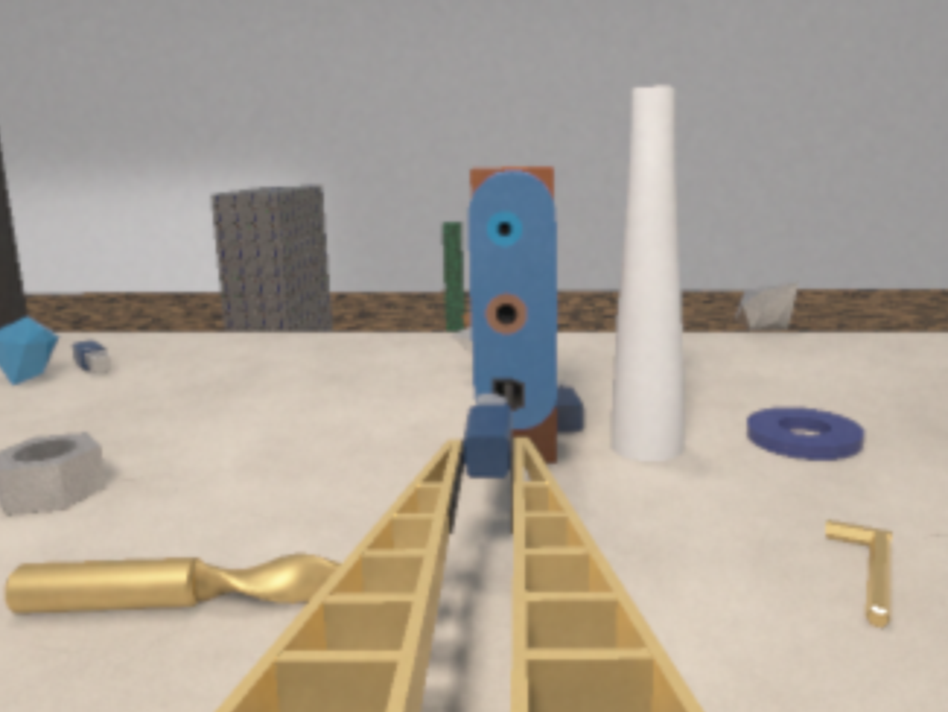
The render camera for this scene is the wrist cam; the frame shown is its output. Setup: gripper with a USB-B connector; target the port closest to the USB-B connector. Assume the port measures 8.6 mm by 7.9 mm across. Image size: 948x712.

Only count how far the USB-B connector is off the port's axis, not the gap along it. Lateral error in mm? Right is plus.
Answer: -4.1 mm
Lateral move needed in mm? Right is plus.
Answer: 4.1 mm
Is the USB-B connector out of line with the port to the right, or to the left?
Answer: left
